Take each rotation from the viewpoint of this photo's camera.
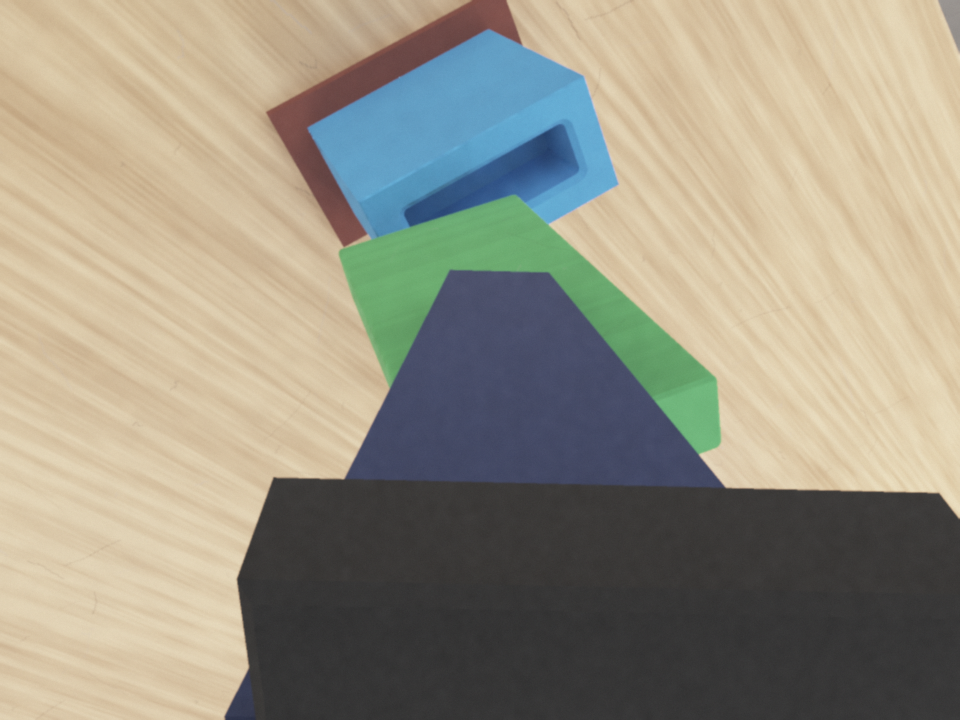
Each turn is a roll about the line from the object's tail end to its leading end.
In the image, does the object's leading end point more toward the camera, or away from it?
Away

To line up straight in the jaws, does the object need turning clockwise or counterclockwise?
Clockwise
